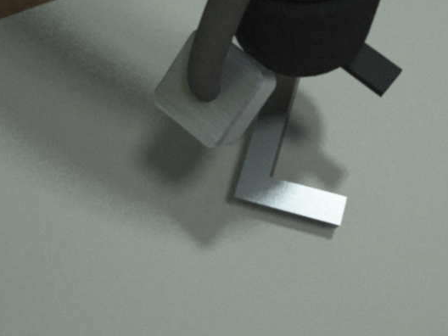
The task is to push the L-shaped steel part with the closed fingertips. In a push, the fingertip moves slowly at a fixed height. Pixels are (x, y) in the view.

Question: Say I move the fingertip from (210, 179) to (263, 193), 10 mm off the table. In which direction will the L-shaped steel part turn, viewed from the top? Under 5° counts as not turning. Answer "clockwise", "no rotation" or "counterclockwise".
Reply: counterclockwise
